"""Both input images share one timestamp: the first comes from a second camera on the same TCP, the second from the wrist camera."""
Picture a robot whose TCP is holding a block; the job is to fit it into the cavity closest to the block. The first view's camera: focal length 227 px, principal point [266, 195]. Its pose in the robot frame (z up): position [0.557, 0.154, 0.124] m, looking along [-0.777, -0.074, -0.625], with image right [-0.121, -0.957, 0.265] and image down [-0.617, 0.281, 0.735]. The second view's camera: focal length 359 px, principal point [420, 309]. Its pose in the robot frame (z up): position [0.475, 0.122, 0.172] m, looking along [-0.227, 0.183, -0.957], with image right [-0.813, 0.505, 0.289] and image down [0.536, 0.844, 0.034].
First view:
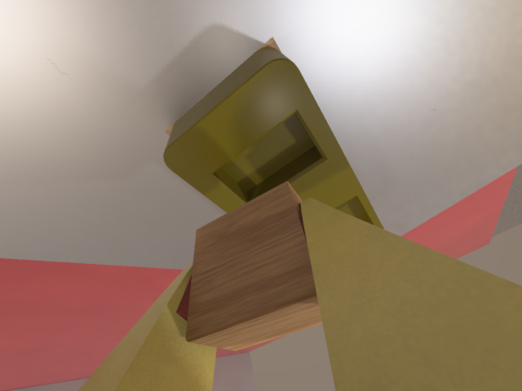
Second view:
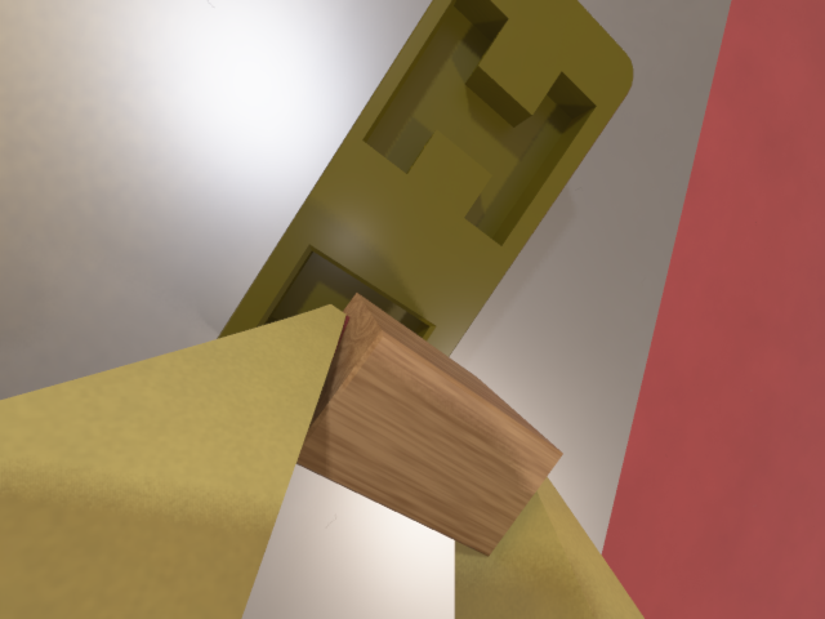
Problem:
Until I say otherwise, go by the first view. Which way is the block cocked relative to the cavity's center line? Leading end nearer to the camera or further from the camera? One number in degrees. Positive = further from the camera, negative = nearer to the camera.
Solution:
-4
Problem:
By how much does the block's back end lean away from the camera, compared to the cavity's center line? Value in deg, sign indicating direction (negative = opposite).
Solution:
4
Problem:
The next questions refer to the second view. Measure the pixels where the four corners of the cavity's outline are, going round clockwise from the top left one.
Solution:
[311, 250], [431, 327], [386, 394], [262, 325]
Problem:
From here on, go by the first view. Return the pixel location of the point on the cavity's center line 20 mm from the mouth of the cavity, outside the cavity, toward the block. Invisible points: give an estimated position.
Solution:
[276, 189]
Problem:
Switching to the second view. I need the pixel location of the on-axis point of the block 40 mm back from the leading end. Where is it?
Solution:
[432, 441]
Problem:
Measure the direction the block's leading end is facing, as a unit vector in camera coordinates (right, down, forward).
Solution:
[-0.26, -0.19, 0.95]
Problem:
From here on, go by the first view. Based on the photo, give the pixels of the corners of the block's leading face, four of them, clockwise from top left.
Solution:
[198, 228], [286, 181], [310, 213], [232, 250]
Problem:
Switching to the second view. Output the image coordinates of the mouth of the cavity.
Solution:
[350, 326]
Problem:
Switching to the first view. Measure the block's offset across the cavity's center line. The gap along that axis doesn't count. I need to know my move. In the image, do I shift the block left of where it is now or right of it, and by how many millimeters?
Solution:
Right of it, 13 mm
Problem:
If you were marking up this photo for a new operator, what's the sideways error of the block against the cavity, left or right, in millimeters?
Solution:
Left, 13 mm
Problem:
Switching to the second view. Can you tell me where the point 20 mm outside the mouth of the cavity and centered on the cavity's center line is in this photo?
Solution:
[351, 340]
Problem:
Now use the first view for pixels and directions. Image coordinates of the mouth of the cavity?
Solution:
[269, 167]
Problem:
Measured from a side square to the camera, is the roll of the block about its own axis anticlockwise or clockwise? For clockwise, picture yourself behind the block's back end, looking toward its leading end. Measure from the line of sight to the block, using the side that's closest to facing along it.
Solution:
anticlockwise
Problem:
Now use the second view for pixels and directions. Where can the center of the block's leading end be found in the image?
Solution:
[394, 372]
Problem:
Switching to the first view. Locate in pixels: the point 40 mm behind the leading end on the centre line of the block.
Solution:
[267, 309]
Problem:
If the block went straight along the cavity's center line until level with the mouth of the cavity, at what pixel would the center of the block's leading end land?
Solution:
[248, 182]
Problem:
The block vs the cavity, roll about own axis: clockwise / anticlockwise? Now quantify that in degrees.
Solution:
clockwise, 3°
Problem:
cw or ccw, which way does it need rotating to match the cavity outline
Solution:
ccw
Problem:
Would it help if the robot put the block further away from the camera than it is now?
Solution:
No
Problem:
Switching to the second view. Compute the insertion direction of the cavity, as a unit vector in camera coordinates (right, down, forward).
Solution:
[-0.19, -0.19, 0.96]
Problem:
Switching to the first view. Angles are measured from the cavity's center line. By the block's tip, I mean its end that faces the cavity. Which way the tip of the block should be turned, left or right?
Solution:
It should be turned to the left.
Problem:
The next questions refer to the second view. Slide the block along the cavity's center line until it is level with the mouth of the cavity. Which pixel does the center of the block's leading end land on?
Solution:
[385, 344]
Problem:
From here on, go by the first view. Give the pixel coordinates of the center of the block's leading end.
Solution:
[255, 220]
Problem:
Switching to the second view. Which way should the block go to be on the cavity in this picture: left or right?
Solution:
left
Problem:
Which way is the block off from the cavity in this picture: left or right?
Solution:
right
